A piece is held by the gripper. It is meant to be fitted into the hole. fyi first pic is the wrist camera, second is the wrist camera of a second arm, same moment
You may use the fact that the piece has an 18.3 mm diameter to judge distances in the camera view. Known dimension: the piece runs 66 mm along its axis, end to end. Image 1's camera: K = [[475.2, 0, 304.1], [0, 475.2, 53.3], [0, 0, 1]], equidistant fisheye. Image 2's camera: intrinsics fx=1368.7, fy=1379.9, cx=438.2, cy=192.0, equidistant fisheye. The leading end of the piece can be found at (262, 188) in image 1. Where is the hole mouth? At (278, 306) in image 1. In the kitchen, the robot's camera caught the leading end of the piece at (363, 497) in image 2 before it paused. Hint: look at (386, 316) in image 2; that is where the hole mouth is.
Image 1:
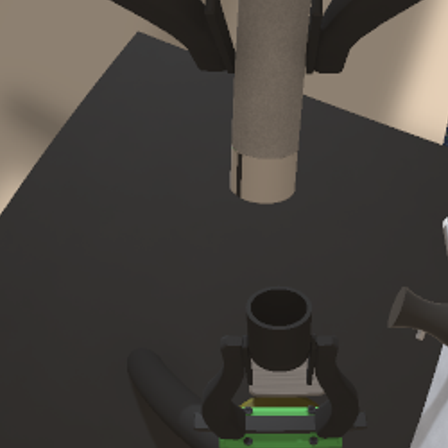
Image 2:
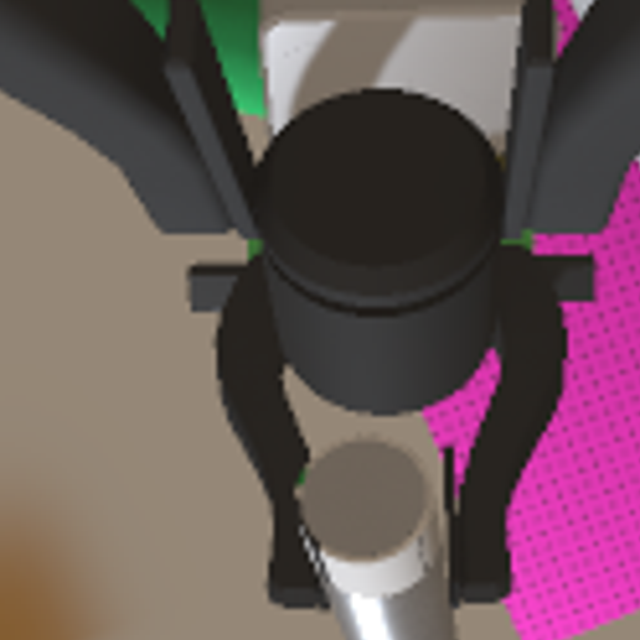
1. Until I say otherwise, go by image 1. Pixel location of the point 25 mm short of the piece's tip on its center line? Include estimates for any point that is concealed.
(267, 105)
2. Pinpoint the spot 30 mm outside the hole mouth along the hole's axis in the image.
(278, 235)
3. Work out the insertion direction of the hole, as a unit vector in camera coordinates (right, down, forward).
[-0.02, 0.97, 0.22]
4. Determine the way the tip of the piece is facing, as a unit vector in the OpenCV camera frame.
[-0.08, 0.98, 0.21]
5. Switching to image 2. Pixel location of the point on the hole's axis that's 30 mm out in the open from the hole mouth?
(394, 443)
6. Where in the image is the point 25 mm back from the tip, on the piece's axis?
(382, 564)
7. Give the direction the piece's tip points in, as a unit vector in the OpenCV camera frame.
[-0.06, -0.59, -0.81]
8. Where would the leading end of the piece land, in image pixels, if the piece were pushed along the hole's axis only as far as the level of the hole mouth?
(340, 318)
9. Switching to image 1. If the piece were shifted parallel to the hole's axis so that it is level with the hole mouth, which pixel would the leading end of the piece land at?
(265, 306)
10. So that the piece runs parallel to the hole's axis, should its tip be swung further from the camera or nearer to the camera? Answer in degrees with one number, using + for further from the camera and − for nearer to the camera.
+1
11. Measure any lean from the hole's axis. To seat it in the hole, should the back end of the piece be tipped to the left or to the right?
left
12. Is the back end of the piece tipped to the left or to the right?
right
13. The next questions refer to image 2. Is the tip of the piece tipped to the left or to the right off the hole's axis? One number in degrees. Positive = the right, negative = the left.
-3
